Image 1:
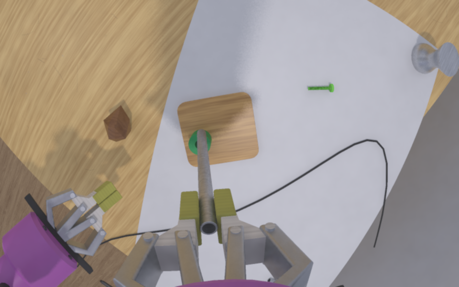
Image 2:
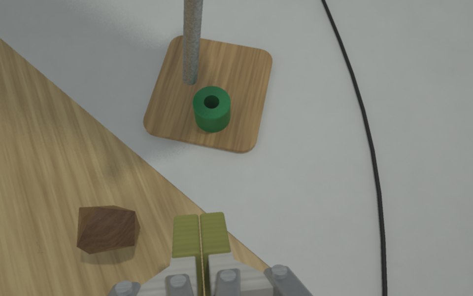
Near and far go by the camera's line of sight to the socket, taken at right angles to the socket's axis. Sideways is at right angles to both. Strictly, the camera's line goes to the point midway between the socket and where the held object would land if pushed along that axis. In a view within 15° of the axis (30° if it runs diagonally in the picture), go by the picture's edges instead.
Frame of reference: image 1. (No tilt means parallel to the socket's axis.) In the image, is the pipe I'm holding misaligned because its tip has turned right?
No
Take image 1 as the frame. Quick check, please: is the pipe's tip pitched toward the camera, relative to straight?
Yes
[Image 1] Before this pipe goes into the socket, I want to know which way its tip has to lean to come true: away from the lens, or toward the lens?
Away from the lens
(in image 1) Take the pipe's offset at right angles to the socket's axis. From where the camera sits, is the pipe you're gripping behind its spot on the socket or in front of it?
In front
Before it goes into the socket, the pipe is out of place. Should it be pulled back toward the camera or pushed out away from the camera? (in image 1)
Pushed out
